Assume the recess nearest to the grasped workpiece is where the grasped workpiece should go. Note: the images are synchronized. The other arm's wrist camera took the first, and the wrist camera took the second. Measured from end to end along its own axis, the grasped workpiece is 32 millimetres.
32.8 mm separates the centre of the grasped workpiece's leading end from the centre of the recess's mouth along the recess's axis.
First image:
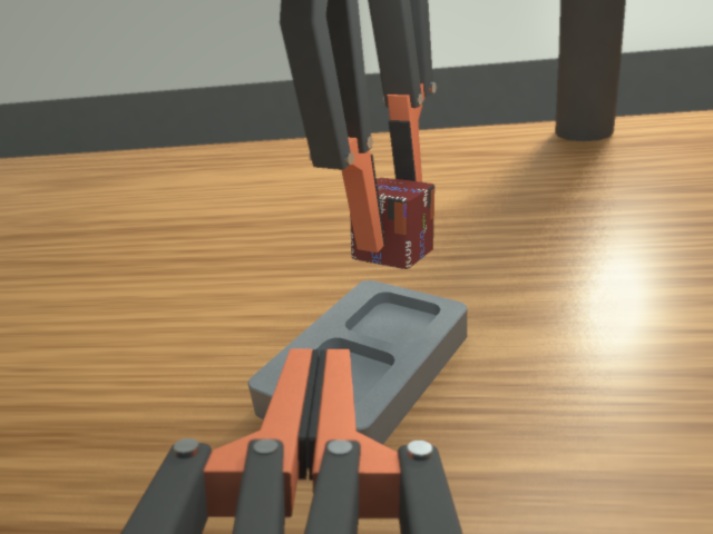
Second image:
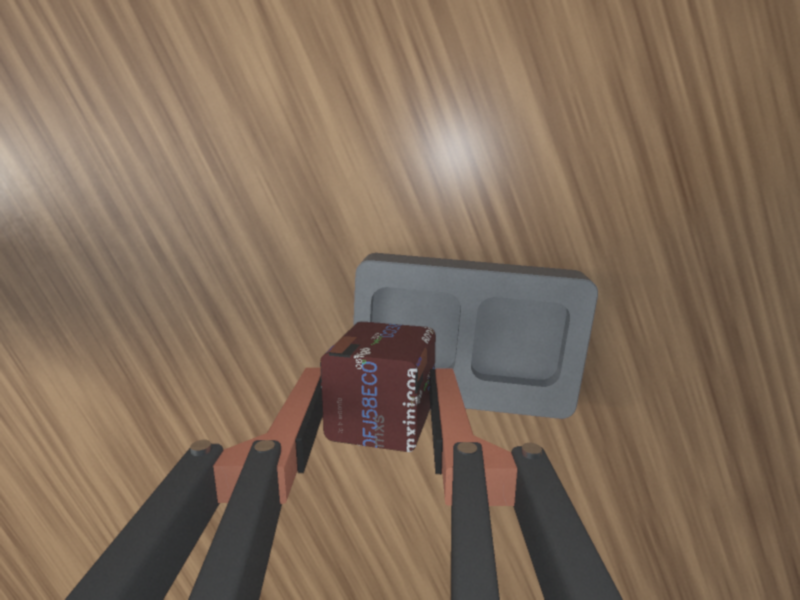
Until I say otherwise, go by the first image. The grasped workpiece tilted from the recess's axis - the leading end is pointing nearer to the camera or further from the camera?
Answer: Nearer
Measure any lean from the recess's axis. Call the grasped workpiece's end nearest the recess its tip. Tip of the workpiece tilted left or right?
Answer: Left
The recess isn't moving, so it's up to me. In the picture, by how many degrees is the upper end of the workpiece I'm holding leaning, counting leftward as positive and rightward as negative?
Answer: -4°
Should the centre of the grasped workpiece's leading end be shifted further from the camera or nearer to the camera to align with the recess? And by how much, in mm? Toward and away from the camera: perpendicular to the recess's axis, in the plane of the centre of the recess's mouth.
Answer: Nearer, 4 mm
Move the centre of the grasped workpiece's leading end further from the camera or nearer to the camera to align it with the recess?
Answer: Nearer
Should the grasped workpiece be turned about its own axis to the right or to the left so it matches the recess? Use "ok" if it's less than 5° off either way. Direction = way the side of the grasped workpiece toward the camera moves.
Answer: ok
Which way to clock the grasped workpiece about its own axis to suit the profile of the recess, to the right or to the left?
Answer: Left
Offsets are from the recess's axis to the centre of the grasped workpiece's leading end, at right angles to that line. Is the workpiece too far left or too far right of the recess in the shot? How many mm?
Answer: Right, 2 mm
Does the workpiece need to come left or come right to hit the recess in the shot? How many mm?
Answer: Left, 2 mm
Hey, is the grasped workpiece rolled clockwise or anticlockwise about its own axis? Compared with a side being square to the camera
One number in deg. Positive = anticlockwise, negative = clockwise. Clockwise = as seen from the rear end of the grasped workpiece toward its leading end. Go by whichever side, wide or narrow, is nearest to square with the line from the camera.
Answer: -27
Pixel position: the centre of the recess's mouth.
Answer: (392, 316)
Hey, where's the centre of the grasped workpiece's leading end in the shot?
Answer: (392, 254)
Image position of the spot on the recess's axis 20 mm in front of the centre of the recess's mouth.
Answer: (389, 281)
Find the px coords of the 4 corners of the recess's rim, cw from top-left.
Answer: (339, 327), (380, 289), (445, 306), (407, 348)
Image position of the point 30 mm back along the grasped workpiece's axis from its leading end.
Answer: (392, 192)
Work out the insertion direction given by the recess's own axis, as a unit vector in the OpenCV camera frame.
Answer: [0.10, 0.87, 0.48]
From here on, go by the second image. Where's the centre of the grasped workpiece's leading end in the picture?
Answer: (394, 362)
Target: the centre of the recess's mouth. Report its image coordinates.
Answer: (413, 332)
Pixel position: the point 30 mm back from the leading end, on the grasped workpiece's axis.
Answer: (369, 401)
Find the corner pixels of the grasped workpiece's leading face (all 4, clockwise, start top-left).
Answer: (355, 321), (434, 328), (433, 403), (357, 394)
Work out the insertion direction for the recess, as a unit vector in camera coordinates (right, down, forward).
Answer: [0.09, -0.29, 0.95]
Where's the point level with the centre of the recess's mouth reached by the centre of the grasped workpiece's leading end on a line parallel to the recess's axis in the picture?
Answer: (403, 331)
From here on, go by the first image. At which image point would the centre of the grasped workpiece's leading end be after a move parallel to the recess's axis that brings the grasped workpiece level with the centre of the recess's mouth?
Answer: (397, 312)
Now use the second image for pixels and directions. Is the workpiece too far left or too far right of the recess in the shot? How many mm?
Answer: Left, 4 mm
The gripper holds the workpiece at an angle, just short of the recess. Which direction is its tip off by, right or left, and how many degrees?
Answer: Right, 8 degrees
